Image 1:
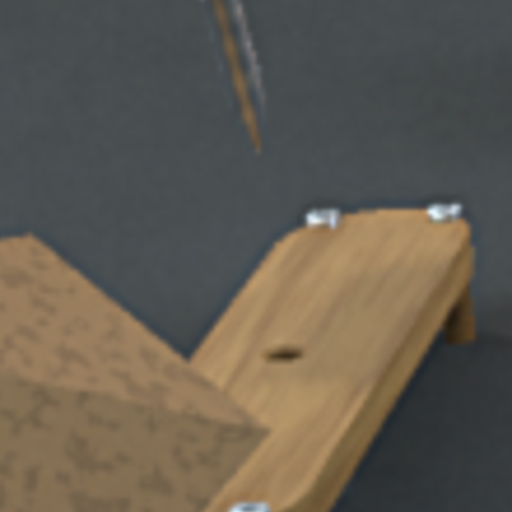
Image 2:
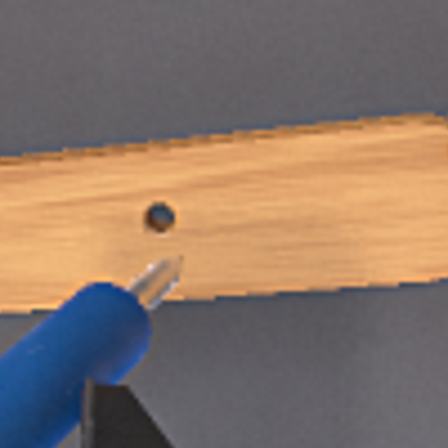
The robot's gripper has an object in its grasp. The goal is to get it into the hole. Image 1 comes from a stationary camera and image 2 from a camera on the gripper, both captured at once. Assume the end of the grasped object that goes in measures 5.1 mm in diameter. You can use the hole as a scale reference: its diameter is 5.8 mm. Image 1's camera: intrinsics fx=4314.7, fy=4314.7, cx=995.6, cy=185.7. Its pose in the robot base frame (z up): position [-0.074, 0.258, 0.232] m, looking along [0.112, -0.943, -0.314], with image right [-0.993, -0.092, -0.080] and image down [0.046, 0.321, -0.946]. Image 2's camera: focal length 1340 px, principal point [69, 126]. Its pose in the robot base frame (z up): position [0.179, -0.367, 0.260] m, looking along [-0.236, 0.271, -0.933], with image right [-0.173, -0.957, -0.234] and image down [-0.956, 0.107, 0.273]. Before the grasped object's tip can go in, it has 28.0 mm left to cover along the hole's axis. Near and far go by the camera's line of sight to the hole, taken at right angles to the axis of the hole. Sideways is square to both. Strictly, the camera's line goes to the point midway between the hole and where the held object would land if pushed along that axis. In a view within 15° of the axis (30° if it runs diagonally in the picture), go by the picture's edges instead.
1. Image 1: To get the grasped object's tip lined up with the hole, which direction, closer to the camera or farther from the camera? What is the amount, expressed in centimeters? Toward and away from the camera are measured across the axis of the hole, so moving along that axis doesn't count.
closer, 0.94 cm
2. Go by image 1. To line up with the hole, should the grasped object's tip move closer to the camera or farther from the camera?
closer
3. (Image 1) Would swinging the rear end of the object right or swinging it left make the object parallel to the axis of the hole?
right
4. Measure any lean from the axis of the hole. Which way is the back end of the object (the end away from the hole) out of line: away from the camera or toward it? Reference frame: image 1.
Toward it
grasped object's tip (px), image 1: [260, 149]
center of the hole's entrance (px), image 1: [285, 352]
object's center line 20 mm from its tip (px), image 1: [227, 28]
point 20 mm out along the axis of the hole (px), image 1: [266, 221]
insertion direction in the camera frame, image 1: [0.08, 0.95, 0.31]
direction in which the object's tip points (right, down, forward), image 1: [0.15, 0.86, 0.48]
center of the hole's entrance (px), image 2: [159, 219]
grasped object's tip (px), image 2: [181, 257]
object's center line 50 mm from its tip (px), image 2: [53, 376]
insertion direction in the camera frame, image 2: [0.23, -0.27, 0.93]
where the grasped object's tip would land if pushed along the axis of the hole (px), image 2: [204, 204]
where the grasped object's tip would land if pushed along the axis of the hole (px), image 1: [285, 330]
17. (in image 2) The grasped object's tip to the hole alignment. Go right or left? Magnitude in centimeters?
left, 0.65 cm
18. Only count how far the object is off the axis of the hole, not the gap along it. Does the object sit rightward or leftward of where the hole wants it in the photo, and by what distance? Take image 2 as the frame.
Rightward, 6.5 mm
